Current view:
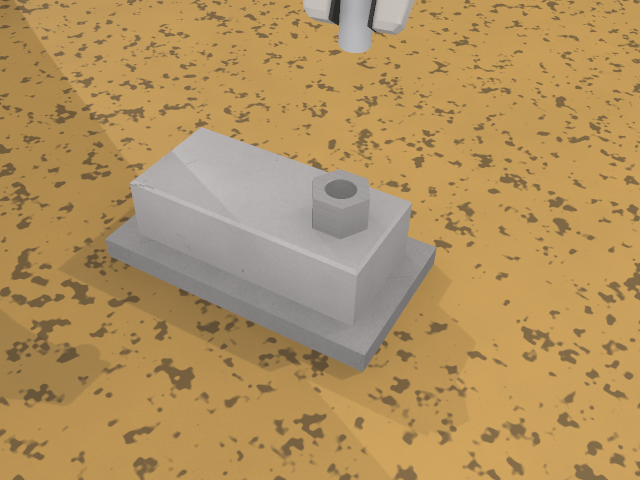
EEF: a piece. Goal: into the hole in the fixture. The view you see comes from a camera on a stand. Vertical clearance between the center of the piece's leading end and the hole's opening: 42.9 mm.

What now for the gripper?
Swing the piece's upper end 8° away from the camera, pivoting on its tip. Move the piece 1.6 mm left and 2.9 mm toward the camera. Then slide it straight in.
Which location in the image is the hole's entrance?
[340, 188]
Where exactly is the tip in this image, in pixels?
[354, 43]
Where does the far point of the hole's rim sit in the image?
[341, 178]
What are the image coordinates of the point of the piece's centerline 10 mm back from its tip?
[357, 6]
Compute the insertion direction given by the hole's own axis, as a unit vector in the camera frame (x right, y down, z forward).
[-0.03, 0.74, 0.67]
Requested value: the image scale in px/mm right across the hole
3.6
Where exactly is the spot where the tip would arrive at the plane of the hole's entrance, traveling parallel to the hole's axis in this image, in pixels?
[346, 182]
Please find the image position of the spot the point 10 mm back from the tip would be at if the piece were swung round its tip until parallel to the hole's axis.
[357, 3]
